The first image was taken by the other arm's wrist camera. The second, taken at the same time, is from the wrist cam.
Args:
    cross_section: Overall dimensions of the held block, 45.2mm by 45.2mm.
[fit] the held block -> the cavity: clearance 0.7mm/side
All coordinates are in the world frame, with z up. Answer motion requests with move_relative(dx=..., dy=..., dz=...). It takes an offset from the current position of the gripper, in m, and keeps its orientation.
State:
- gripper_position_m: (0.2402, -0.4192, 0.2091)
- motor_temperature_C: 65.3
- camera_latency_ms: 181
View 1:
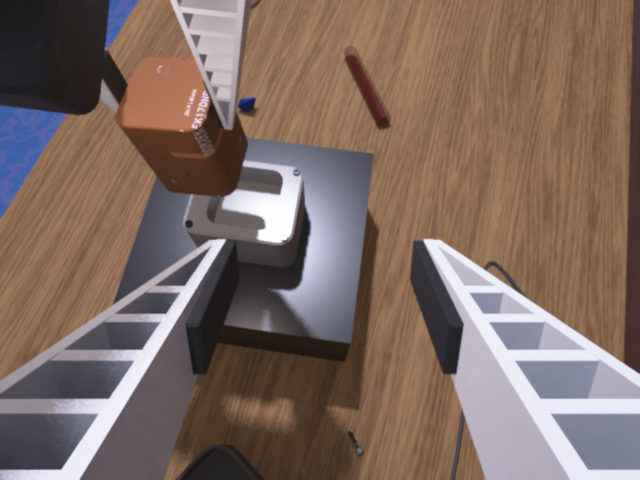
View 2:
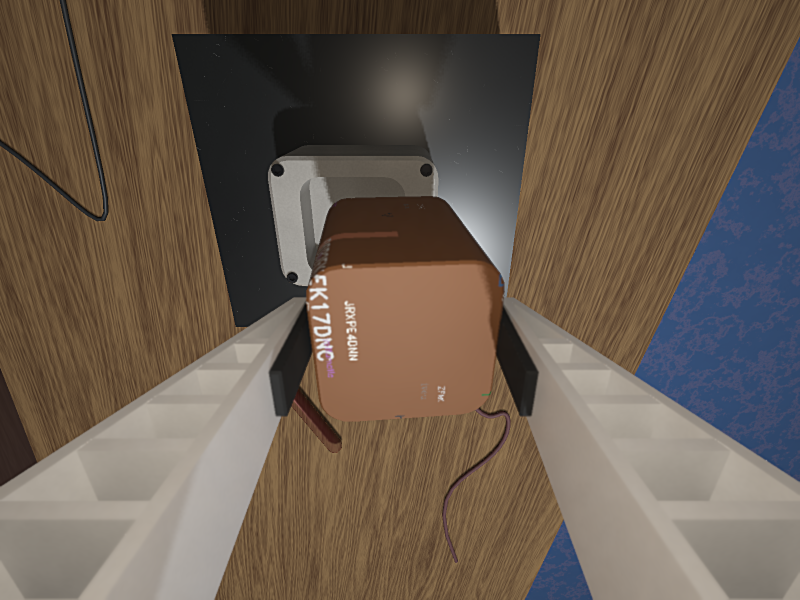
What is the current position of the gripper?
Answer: (0.2402, -0.4192, 0.2091)
